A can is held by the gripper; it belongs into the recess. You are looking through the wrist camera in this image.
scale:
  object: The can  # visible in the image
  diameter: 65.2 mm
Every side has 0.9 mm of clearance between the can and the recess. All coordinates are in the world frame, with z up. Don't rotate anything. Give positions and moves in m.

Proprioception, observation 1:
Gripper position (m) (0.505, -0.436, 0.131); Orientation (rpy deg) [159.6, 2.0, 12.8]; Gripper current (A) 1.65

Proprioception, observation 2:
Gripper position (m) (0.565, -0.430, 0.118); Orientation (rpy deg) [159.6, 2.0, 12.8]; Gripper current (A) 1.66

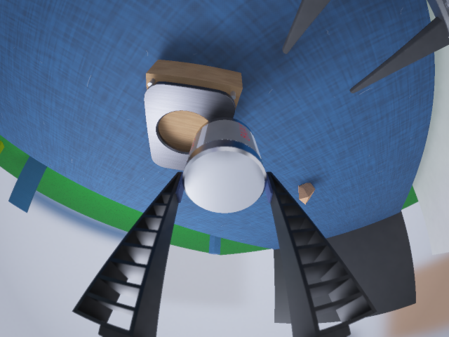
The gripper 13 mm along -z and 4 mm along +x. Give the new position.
(0.569, -0.430, 0.105)
